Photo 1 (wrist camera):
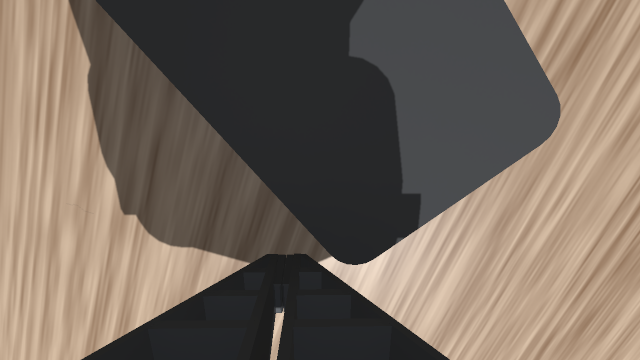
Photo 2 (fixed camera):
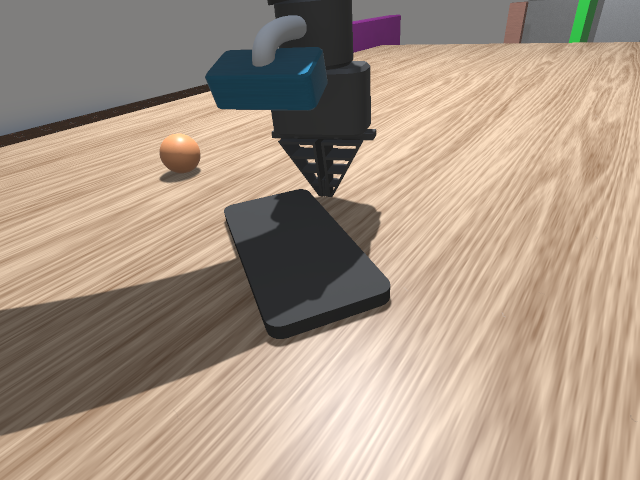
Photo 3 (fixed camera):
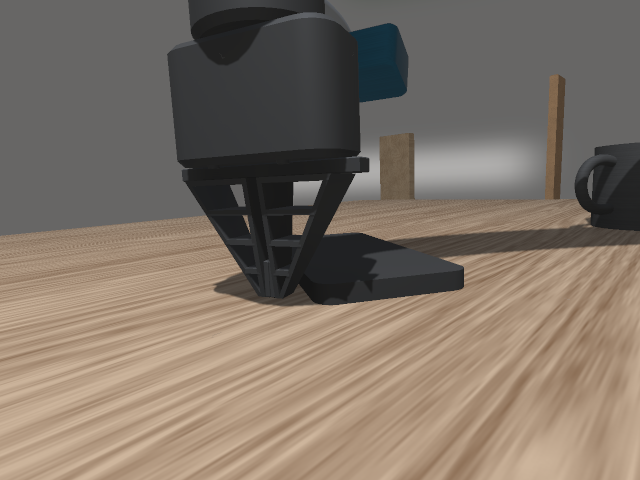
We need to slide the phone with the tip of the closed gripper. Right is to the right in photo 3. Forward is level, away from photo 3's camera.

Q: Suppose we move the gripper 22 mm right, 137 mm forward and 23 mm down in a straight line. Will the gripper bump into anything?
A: Yes.
